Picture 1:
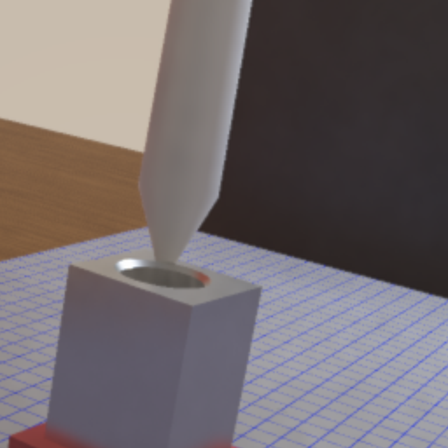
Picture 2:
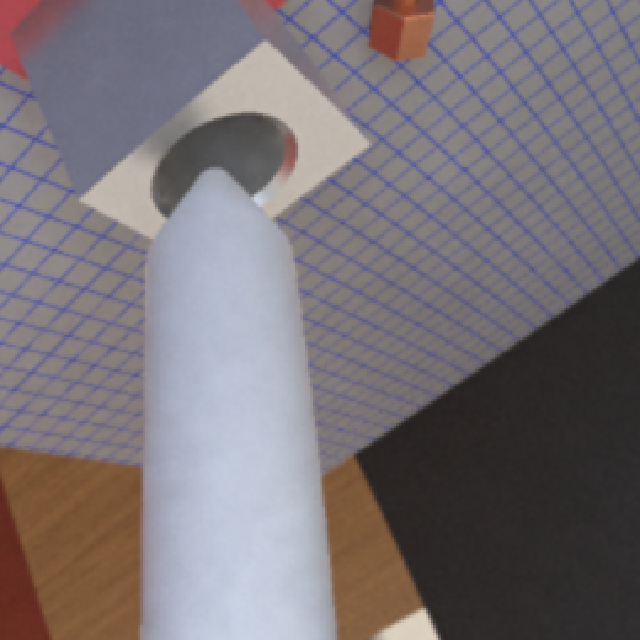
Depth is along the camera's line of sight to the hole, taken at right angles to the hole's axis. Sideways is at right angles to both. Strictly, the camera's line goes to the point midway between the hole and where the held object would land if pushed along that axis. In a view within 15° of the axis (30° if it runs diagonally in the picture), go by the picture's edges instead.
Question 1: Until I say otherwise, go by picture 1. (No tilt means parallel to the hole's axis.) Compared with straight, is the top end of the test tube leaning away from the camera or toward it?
Away
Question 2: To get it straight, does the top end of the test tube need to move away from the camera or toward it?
Toward
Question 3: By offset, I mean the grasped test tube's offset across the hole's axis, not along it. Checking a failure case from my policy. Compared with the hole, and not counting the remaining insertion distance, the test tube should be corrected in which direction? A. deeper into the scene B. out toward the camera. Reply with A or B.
B
